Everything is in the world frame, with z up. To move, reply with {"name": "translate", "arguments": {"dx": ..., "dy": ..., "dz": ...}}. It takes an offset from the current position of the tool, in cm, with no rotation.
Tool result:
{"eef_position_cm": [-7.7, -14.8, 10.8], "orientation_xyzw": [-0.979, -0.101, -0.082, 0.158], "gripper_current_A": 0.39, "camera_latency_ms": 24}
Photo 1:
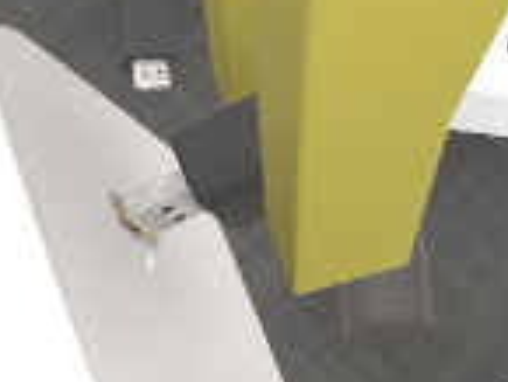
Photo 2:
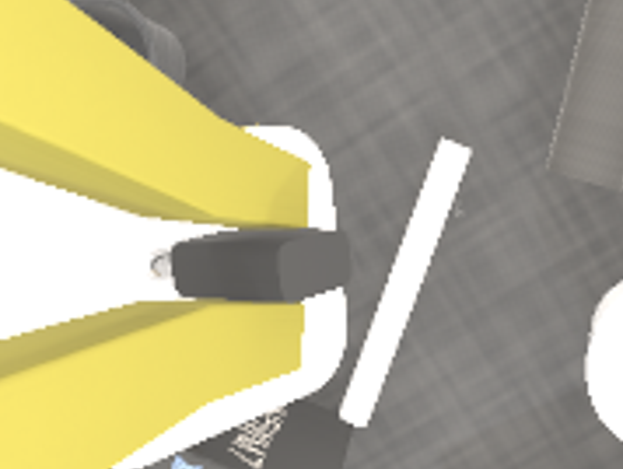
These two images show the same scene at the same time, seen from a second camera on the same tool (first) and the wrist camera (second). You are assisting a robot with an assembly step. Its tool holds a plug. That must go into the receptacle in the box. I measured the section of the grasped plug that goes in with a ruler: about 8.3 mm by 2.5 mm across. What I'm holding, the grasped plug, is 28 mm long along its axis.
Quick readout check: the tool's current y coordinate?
-14.8
